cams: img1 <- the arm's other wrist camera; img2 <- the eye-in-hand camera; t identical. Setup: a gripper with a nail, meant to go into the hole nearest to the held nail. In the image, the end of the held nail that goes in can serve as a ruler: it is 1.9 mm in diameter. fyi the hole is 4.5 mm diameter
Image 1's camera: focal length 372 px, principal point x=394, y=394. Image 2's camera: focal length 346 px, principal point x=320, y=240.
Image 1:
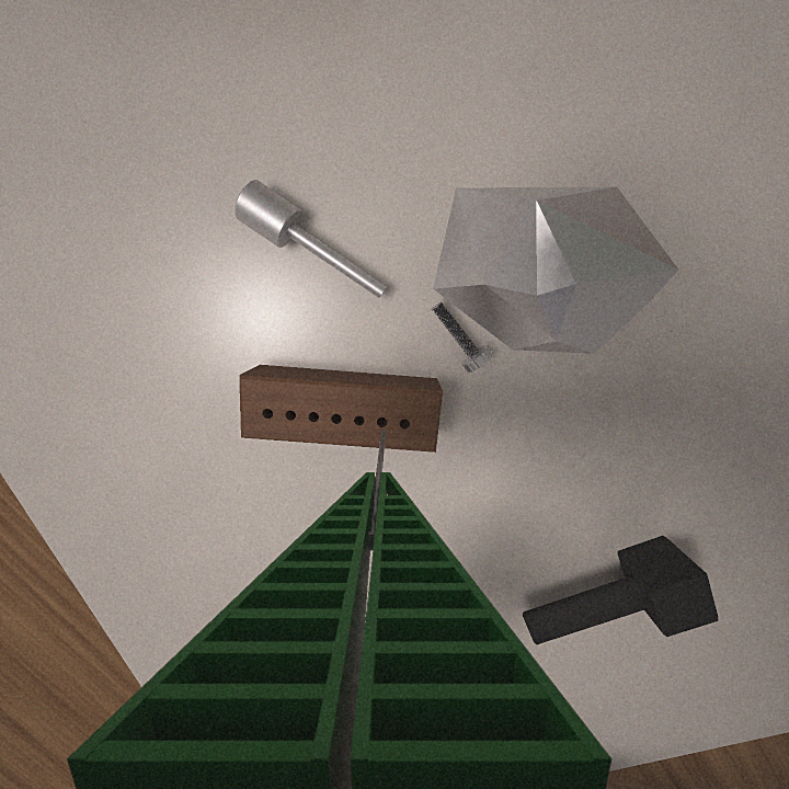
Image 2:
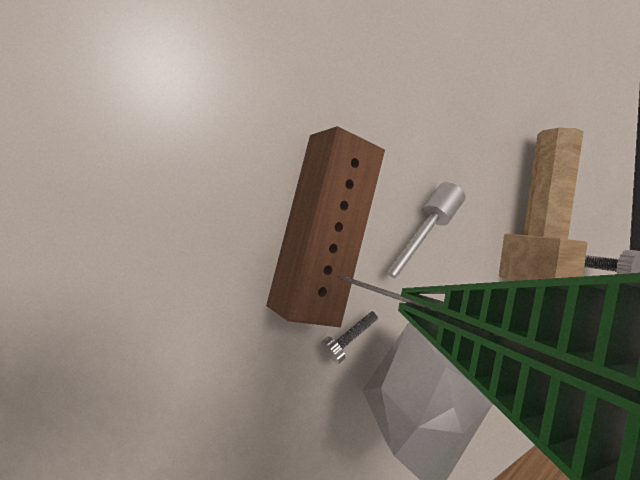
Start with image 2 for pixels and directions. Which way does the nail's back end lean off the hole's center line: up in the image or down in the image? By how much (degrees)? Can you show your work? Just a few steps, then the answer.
Tip at x=336, y=275
30 mm back along its center line: x=383, y=292
If it were straight, that would be at x=383, y=292
The difference has a component of 0.5 px up in the image
At about 2.9 px/mm, that's 0.5 / 2.9 = 0.2 mm
Its back end leans asin(0.2 / 30) = 0° that way
Final answer: 0°
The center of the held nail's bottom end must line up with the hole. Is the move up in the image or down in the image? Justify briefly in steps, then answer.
Tip at x=336, y=275, hole at x=327, y=270
Gap along the axis ≈ 7.9 mm
Pushed straight in, it lands at x=326, y=272
Its miss has a component of 2.5 px down in the image
Scale that way ≈ 2.28 px/mm
Offset = 2.5 / 2.28 = 1.1 mm
Final answer: up
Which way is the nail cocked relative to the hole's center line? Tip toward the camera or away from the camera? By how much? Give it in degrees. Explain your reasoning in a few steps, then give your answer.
If it were straight, the nail would be seen about 35° from end-on
It's seen about 35° from end-on
Its back end leans 35 - 35 = 0°
Final answer: 0°
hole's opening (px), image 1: x=382, y=422
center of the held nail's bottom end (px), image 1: x=383, y=429
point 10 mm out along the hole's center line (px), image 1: x=381, y=430
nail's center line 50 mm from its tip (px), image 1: x=377, y=492
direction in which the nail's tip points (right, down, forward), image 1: [0.01, -0.26, 0.97]
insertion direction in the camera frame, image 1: [0.00, -0.26, 0.97]
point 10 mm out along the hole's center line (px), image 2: x=340, y=274
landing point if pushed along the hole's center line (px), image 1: x=384, y=423
